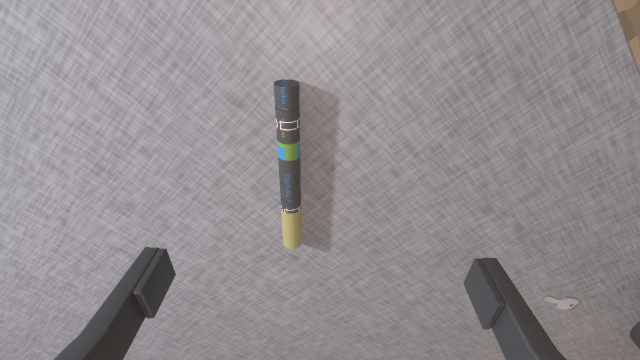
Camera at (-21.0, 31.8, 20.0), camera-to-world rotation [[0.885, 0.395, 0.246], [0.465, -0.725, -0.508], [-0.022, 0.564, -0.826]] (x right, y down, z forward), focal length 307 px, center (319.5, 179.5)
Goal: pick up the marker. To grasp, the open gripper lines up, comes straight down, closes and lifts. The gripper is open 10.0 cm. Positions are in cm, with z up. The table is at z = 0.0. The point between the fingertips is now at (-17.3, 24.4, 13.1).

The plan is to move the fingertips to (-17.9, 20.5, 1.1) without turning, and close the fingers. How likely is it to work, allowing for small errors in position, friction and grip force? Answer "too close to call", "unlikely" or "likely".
too close to call

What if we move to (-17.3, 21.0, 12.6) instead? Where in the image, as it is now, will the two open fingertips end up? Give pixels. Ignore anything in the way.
(159, 300) and (404, 308)

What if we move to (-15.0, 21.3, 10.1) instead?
(230, 265) and (436, 272)

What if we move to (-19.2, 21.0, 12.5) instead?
(109, 285) and (363, 293)

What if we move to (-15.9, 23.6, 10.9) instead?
(221, 242) and (459, 249)

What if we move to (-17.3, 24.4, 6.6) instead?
(225, 162) and (420, 167)

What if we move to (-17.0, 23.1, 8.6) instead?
(210, 206) and (417, 212)

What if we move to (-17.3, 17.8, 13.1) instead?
(139, 347) and (363, 355)
